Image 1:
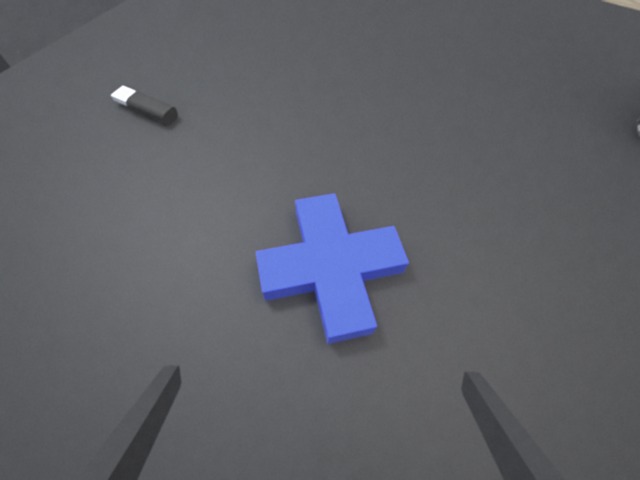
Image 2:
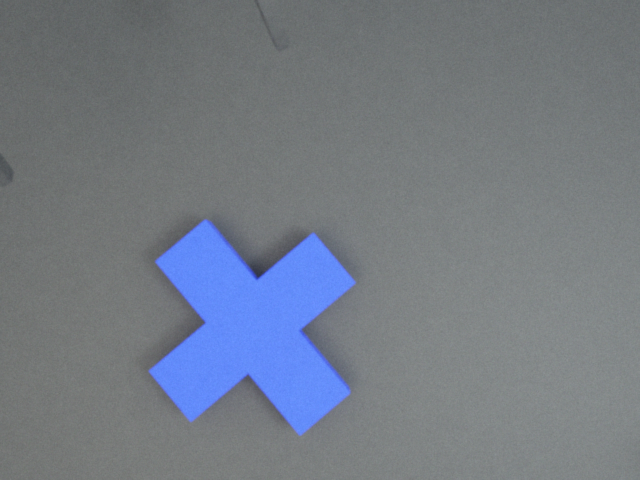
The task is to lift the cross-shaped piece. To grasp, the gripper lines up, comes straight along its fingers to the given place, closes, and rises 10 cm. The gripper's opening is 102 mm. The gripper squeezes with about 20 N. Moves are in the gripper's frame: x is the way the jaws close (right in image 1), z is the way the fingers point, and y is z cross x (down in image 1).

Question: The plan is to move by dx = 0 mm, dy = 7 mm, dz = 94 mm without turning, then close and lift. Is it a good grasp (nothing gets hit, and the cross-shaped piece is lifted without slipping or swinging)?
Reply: No
